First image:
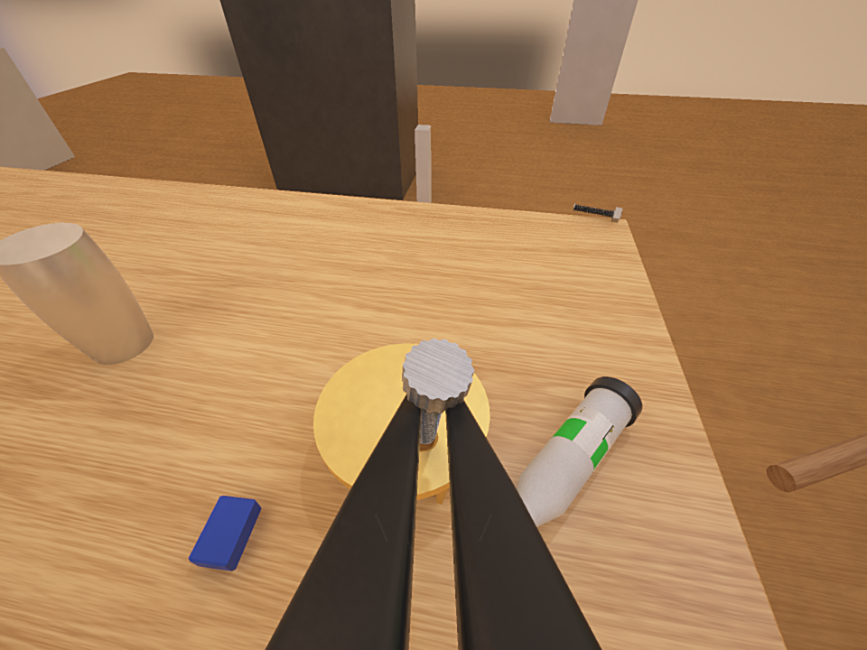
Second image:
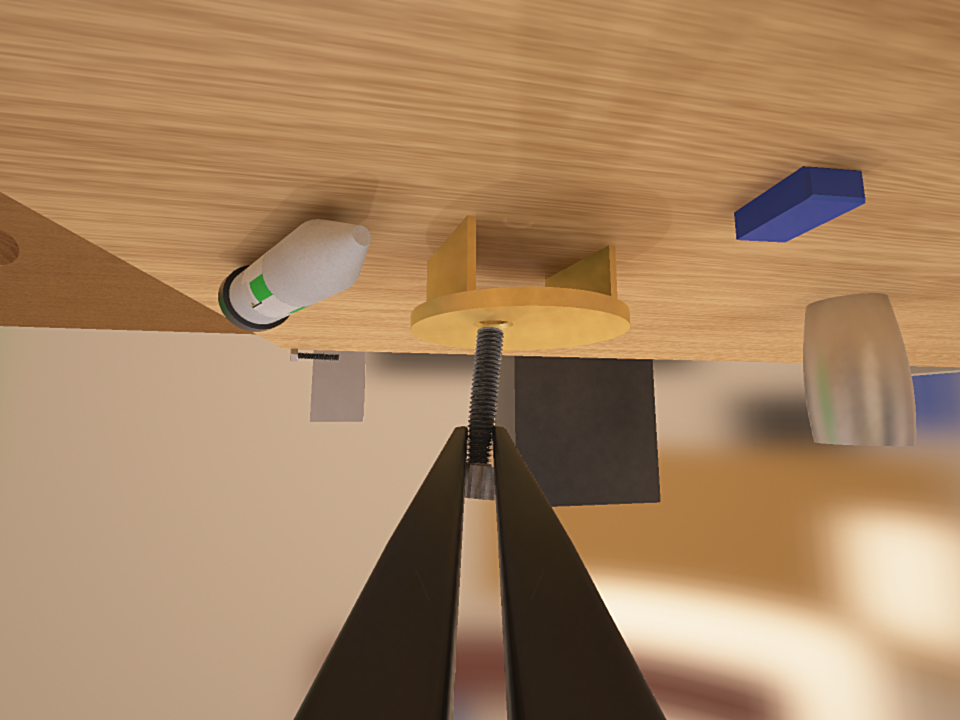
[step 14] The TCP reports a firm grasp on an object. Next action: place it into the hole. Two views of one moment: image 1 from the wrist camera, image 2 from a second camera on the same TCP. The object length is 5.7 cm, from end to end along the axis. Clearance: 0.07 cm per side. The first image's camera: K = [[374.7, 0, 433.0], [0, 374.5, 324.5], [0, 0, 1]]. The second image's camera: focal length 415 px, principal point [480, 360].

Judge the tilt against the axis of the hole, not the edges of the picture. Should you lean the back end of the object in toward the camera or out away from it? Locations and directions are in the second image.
away

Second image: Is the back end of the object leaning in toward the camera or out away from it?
toward
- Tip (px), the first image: [424, 434]
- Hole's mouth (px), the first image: [422, 437]
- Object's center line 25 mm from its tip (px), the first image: [430, 409]
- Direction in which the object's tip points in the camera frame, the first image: [-0.10, 0.62, 0.78]
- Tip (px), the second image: [490, 331]
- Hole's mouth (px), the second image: [493, 324]
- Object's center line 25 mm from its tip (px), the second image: [484, 399]
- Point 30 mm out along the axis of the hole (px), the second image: [493, 408]
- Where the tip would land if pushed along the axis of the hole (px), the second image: [490, 325]
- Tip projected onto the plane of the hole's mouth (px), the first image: [425, 436]

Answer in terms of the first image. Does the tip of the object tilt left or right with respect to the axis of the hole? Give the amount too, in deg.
5 degrees left

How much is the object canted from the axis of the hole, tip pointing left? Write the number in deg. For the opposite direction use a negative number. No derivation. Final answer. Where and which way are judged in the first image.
5
